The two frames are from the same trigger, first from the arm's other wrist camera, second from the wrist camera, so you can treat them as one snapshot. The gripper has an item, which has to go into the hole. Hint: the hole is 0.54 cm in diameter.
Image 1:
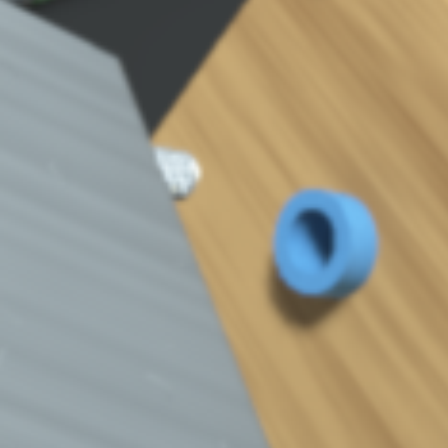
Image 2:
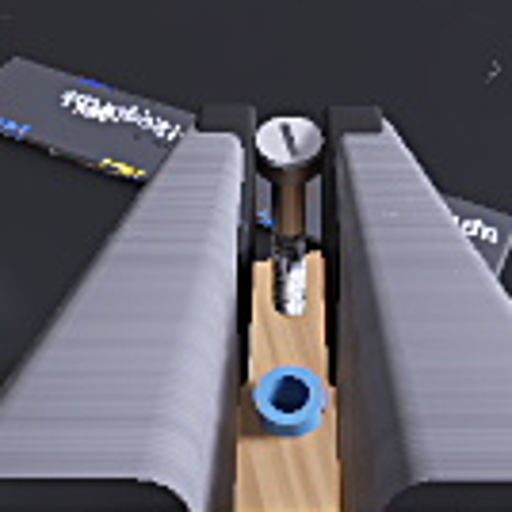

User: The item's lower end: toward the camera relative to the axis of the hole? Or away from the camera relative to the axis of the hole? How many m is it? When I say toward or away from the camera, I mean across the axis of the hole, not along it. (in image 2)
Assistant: Away, 0.0041 m

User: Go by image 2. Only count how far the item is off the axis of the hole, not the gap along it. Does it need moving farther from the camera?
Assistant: No.
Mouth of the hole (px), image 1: [311, 240]
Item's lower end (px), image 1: [182, 176]
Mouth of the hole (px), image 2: [288, 394]
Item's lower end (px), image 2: [288, 303]
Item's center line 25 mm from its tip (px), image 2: [289, 158]
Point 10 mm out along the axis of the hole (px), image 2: [288, 347]
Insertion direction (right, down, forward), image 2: [-0.01, 0.75, 0.67]
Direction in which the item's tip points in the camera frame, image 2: [-0.01, 0.75, 0.67]
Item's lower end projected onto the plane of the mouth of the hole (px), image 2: [287, 366]
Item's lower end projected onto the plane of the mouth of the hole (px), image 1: [292, 199]

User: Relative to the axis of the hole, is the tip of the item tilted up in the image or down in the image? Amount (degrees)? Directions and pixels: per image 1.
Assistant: Hard to tell from this view: somewhere between 7.0° up and 21.0° down. I'd look again from closer, or from another side.
